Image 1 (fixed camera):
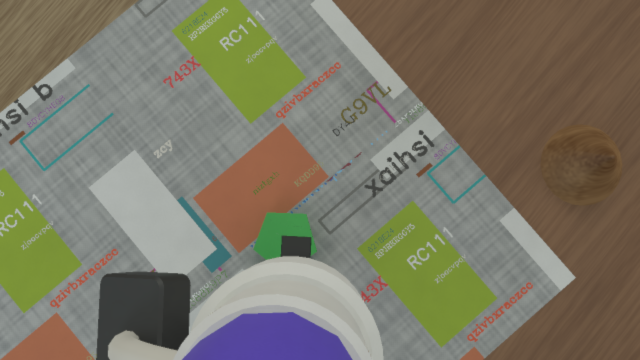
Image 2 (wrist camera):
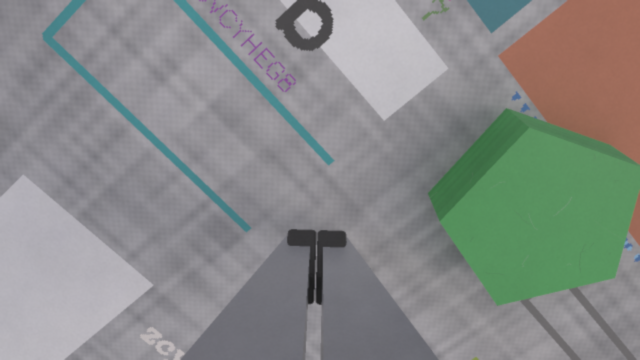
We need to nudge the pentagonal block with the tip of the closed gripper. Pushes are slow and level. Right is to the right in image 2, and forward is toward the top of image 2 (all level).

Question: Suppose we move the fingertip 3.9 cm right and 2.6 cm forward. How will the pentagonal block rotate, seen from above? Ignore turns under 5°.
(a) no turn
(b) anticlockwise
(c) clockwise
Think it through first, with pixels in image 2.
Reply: The push goes from (316, 243) to (499, 136).
In image 2, it goes mostly right.
The center of mass is at (532, 208).
The push's line passes above the center of mass.
Pushing right, above the center of mass, turns it clockwise.
Answer: c
